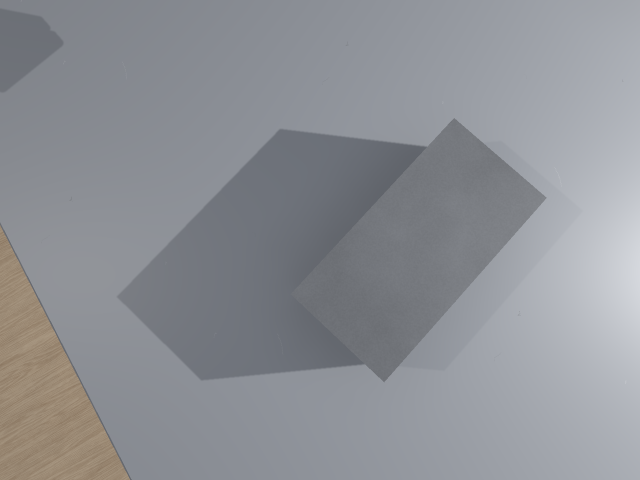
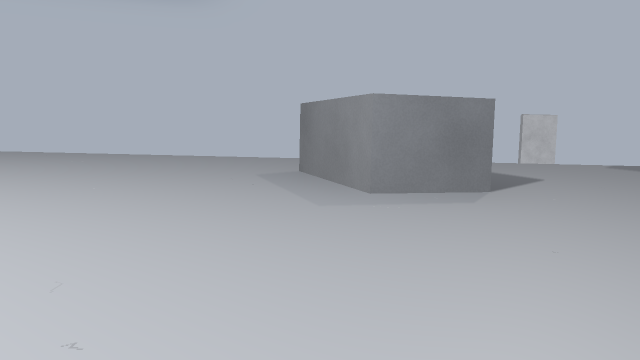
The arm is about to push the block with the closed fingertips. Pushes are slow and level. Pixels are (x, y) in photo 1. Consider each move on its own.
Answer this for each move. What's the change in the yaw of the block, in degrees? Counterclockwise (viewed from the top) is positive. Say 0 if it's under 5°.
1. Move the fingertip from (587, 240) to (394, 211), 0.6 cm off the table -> 44
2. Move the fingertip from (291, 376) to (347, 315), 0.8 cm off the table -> 0
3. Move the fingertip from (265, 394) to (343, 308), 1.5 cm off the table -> 0
